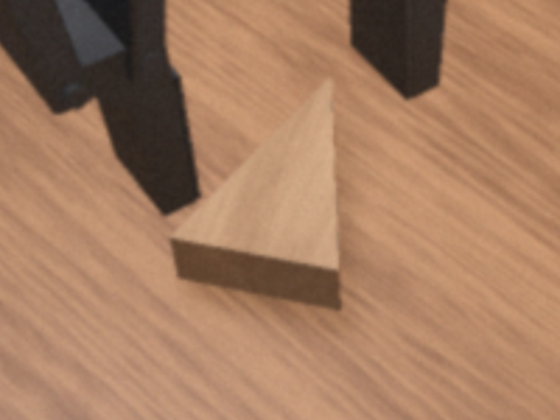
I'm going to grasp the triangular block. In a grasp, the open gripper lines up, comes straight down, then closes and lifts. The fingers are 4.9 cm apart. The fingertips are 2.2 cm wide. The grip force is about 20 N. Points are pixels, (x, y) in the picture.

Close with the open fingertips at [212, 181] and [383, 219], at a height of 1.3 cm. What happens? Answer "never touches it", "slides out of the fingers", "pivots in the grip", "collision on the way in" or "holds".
holds
